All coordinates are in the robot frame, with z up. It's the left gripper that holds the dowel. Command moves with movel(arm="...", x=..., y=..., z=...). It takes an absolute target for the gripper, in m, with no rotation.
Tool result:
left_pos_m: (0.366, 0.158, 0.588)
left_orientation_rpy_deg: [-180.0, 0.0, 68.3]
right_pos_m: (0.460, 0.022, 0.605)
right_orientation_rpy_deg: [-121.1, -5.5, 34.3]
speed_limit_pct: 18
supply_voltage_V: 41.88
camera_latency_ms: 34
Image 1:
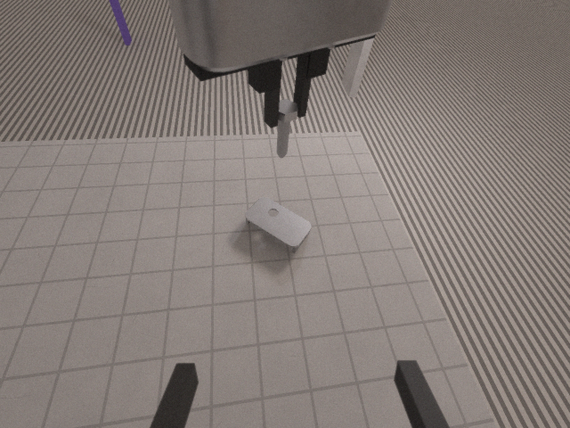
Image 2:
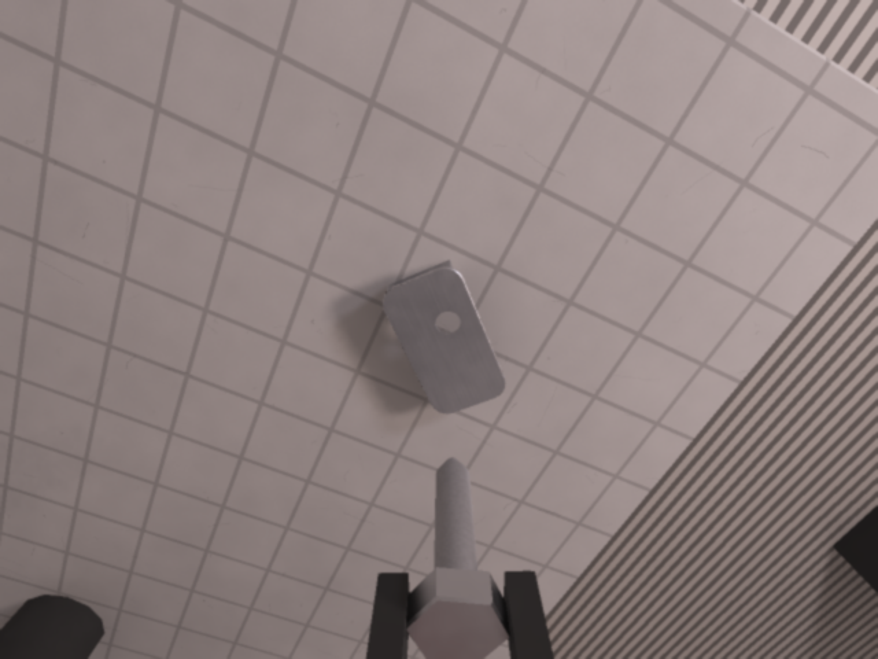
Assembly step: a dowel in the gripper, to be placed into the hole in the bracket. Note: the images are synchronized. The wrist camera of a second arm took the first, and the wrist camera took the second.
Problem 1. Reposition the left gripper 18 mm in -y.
movel(arm="left", x=0.366, y=0.140, z=0.588)
